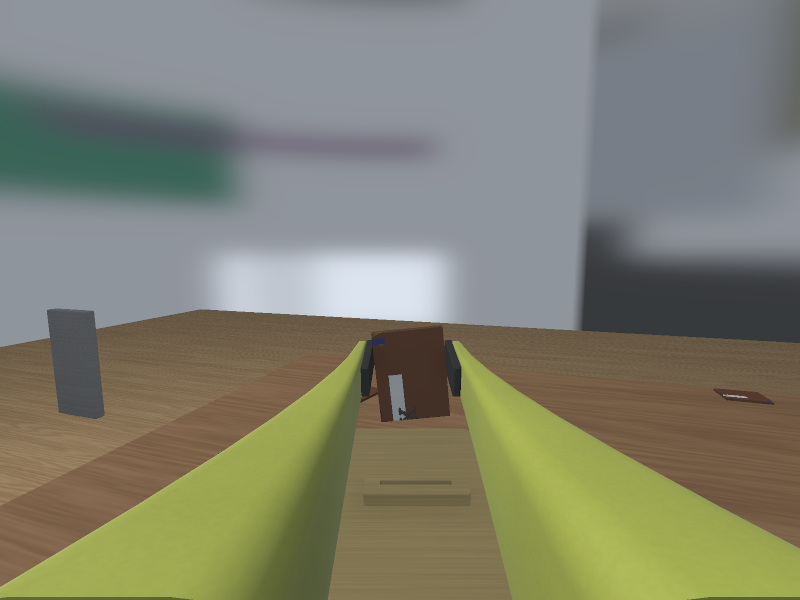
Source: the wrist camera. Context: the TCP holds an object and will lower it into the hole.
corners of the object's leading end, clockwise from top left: [381, 419], [449, 413], [450, 416], [381, 422]
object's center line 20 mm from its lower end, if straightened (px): [415, 362]

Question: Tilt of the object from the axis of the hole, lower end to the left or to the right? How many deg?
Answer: 6° right

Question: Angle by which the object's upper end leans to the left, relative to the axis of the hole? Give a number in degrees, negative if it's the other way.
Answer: 6
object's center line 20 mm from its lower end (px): [410, 363]
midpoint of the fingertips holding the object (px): [409, 352]
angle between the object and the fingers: 95°
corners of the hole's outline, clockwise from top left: [380, 480], [451, 480], [452, 484], [379, 484]

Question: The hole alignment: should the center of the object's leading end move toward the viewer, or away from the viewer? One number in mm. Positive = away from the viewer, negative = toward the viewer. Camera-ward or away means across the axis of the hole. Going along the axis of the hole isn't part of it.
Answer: -6

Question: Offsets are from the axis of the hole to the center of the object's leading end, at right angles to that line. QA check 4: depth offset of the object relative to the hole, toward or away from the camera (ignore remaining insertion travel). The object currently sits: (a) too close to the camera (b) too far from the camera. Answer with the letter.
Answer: b

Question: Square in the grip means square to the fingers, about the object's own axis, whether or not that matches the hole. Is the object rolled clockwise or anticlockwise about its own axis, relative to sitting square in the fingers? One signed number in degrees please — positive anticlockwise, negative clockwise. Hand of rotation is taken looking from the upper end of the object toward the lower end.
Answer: 0
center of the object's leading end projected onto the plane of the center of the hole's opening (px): [415, 471]
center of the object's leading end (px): [415, 417]
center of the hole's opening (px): [415, 482]

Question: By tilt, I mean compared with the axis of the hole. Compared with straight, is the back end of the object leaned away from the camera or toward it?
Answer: Toward the camera

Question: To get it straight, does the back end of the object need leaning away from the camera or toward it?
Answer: Away from the camera
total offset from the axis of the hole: 6 mm
